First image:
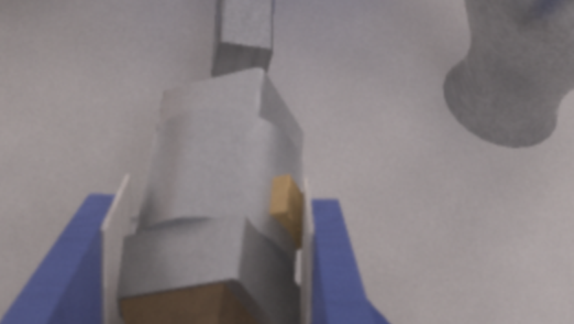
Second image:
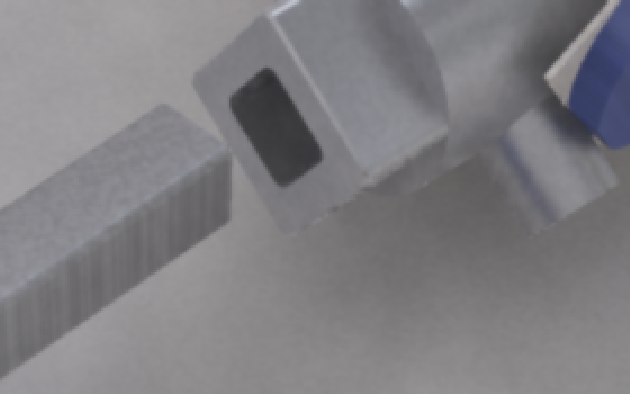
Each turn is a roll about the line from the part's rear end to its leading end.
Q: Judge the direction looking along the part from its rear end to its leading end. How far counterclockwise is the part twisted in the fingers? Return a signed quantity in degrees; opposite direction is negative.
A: 25

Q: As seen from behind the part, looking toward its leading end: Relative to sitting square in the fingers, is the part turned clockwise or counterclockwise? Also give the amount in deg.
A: counterclockwise, 25°
